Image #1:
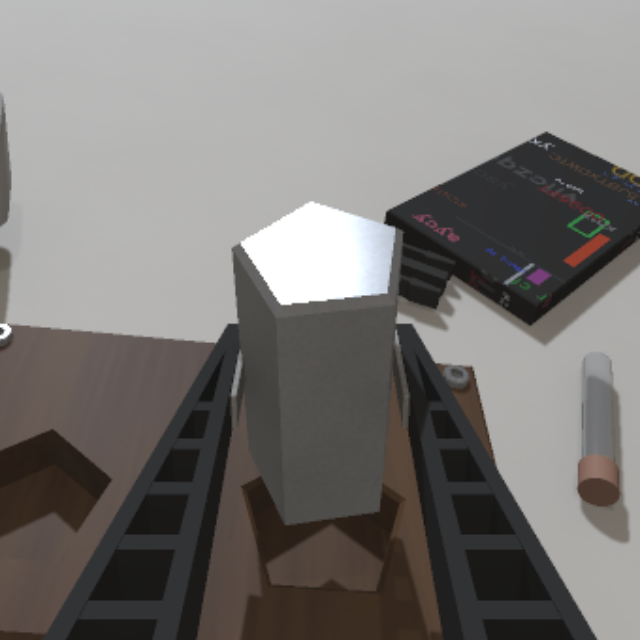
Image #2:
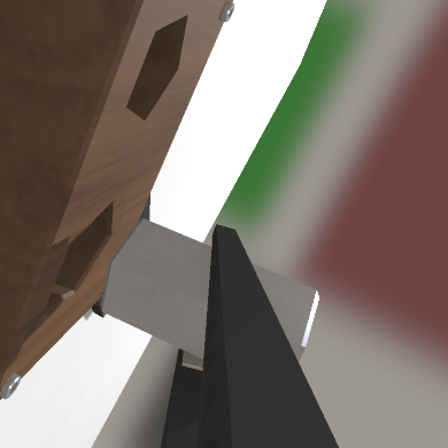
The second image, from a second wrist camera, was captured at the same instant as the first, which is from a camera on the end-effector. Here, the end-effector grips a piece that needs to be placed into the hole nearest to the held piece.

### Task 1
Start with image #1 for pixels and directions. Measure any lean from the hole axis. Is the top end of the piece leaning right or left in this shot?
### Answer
Left.
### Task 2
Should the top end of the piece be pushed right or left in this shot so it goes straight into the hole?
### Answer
Right.
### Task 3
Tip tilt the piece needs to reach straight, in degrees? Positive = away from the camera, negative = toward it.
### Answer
-4°
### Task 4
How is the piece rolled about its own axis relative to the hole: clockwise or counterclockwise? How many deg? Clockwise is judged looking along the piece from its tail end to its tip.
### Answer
9° counterclockwise
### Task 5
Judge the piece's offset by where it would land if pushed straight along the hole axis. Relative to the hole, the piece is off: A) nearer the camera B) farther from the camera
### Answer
B
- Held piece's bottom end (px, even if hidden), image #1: [322, 465]
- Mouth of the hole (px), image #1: [324, 517]
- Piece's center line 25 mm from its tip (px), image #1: [322, 374]
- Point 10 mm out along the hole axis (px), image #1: [331, 484]
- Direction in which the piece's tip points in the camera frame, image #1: [0.00, 0.83, 0.56]
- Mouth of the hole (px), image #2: [84, 256]
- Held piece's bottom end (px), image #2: [124, 263]
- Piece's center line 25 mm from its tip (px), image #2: [206, 299]
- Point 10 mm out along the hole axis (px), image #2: [115, 273]
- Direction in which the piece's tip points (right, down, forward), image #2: [-0.92, -0.35, 0.20]
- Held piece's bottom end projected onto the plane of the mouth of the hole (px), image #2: [93, 246]
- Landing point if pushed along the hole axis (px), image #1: [315, 499]
